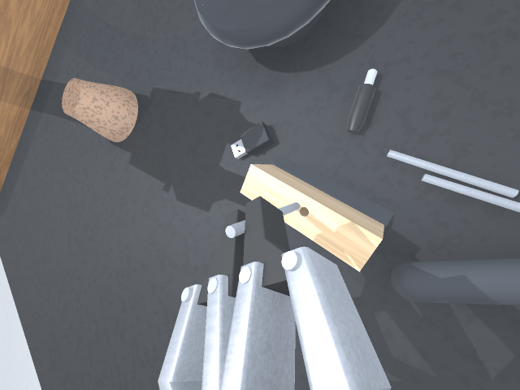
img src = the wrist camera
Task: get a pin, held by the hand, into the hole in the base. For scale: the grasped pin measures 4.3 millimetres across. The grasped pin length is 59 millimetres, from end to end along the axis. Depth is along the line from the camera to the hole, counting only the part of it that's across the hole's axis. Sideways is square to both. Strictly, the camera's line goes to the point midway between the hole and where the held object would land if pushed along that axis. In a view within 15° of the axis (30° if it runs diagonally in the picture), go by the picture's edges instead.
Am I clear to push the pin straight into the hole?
Not yet. Shift the pin 0.5 cm down in the image and 0.3 cm toward the camera. Then guide it straight in.
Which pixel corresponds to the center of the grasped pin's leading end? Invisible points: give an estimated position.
(296, 206)
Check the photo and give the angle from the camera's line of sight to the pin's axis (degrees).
24°
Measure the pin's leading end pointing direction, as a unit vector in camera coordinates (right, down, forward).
[0.53, -0.10, 0.84]
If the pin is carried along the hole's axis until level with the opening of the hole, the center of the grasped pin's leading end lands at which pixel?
(296, 206)
